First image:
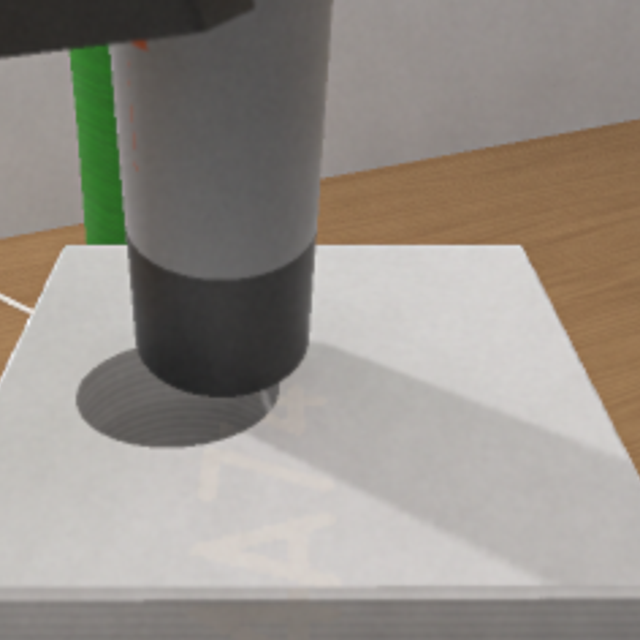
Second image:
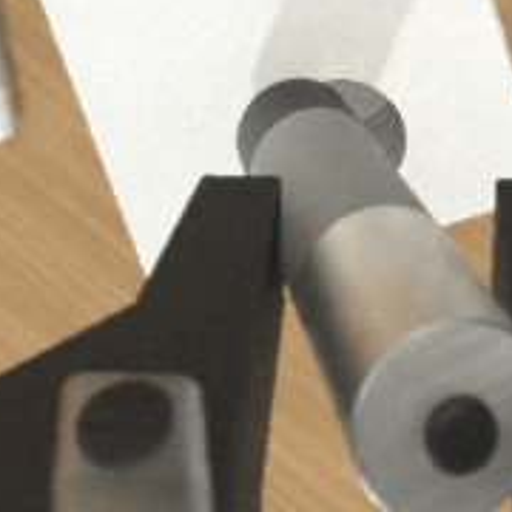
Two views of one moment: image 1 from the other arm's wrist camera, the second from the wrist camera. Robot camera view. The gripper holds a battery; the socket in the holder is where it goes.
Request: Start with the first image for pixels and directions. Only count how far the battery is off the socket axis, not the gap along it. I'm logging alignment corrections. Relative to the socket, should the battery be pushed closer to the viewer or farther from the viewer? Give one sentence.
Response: It should be pushed closer to the viewer.

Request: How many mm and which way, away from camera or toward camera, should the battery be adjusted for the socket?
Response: 3 mm toward the camera.

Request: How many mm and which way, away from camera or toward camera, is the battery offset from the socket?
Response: 3 mm away from the camera.

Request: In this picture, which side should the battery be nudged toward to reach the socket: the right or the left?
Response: It should be nudged toward the left.

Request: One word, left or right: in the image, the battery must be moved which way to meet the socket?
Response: left

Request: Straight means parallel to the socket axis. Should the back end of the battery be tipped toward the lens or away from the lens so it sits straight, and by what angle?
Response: Away from the lens, 15°
